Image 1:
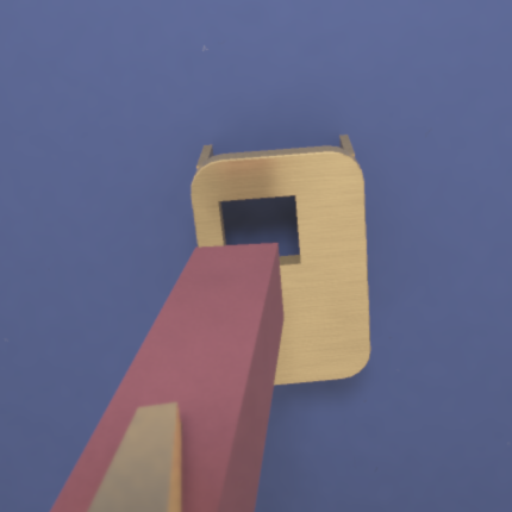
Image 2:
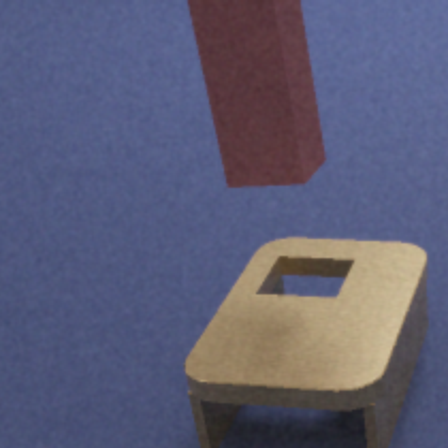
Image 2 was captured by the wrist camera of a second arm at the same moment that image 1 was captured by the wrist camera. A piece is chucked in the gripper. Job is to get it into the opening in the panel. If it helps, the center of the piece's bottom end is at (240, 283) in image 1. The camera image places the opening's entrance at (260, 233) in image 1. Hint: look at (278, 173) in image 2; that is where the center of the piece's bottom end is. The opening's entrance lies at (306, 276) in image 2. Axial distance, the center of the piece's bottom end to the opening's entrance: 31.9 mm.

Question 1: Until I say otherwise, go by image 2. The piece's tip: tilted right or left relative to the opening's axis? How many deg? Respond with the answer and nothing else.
right, 3°
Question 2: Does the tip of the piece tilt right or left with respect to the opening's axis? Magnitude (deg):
right, 3°
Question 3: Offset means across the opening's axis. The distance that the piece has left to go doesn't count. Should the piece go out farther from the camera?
No
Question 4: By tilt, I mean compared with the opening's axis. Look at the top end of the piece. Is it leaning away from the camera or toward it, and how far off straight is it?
Away from the camera, 6 degrees
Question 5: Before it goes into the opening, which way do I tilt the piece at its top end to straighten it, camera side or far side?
Camera side
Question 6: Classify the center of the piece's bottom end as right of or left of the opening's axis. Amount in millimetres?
left, 4 mm
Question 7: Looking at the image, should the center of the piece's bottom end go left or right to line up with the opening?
right
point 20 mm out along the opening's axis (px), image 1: (258, 262)
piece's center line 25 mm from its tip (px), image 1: (225, 328)
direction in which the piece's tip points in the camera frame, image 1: [0.01, -0.25, 0.97]
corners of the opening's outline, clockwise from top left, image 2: (278, 256), (355, 259), (336, 298), (255, 293)
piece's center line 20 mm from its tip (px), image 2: (264, 100)
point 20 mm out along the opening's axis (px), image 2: (298, 214)
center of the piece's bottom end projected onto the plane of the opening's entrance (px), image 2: (292, 274)
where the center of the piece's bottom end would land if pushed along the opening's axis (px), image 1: (245, 233)
